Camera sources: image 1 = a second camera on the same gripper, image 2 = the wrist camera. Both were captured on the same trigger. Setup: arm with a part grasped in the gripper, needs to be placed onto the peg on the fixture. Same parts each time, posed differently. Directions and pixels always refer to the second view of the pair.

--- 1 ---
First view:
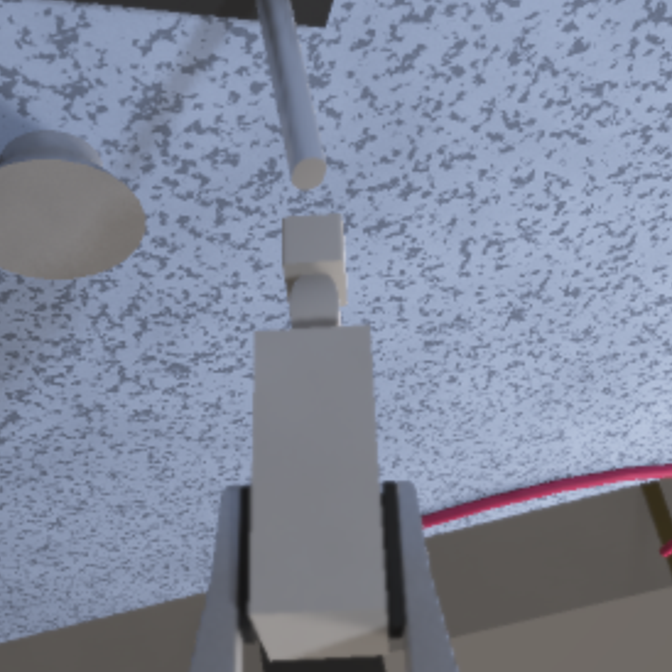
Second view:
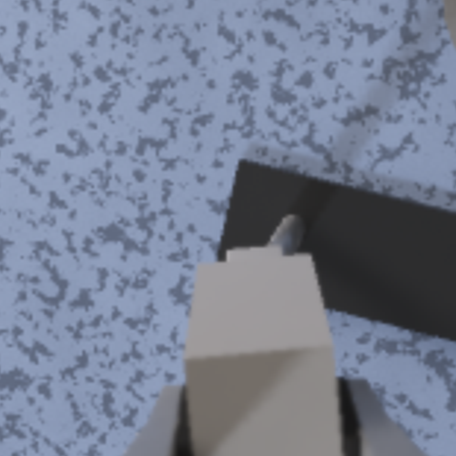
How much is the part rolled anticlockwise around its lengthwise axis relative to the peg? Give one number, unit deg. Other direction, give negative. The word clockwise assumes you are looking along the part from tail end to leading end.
18
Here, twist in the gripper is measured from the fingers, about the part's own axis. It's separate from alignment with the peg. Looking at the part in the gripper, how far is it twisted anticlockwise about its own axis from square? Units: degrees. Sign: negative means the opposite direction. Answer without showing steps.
3
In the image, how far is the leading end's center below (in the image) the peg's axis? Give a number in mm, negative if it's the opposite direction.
-3.7
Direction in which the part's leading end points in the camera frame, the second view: [-0.01, -0.23, 0.97]

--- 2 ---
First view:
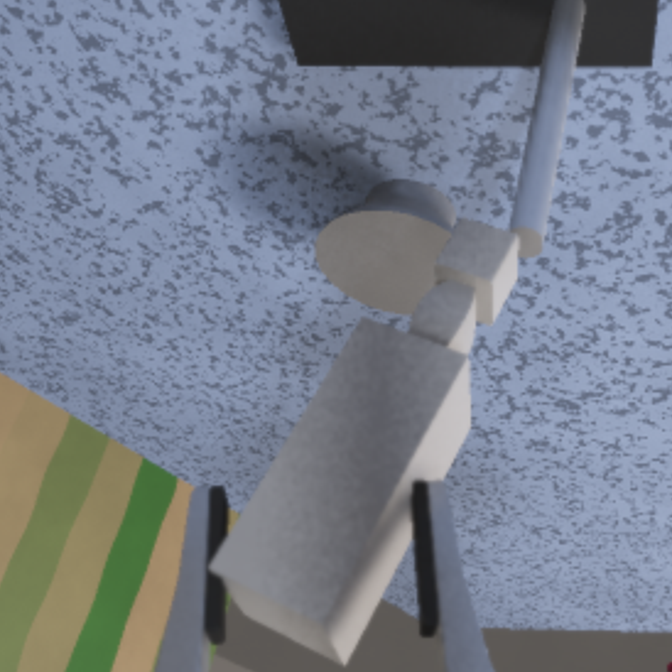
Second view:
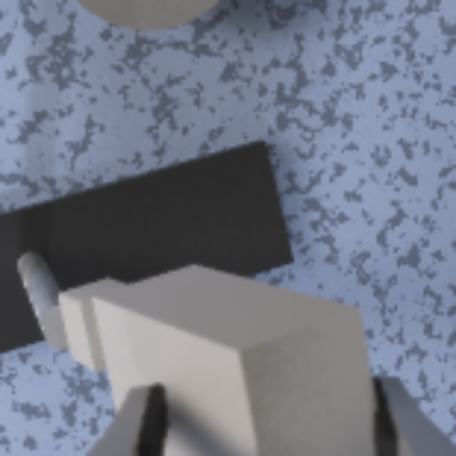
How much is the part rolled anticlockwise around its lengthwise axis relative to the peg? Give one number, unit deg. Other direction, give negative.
-4
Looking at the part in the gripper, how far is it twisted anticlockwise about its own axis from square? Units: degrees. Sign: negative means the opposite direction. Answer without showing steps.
9
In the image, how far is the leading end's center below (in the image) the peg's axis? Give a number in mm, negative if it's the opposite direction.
-1.5
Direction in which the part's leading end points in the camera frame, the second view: [-0.51, -0.10, 0.85]

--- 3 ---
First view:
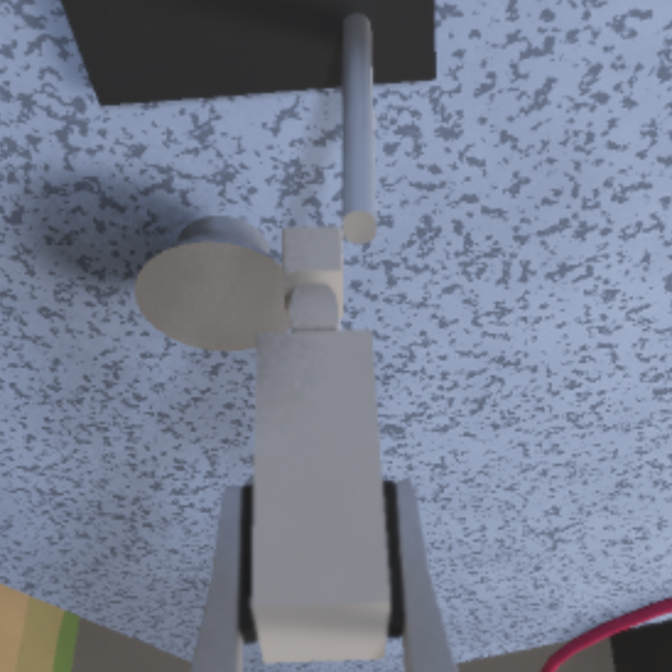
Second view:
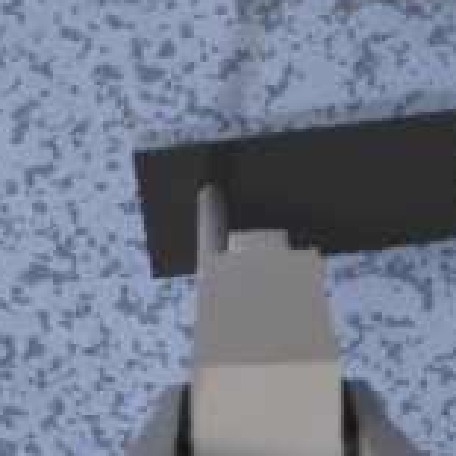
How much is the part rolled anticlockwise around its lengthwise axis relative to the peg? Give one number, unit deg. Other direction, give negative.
-5
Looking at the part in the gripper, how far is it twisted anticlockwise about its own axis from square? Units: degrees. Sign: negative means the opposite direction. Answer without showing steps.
0
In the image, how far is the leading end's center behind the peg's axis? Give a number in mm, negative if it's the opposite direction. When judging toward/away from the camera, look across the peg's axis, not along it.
-3.1
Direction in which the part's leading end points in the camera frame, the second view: [-0.01, -0.29, 0.96]

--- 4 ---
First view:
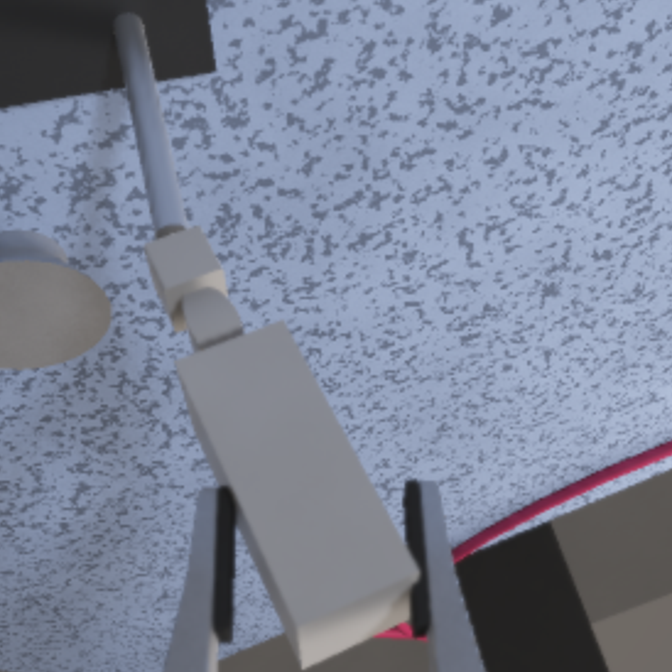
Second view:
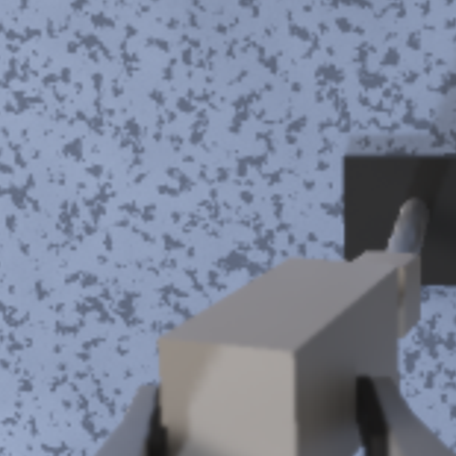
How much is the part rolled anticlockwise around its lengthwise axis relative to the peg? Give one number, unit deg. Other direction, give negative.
0
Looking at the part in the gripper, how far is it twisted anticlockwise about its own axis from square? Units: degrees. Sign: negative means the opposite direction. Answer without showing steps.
0
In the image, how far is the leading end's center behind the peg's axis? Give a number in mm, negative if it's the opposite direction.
-0.3
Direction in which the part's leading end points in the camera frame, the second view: [0.39, -0.21, 0.90]
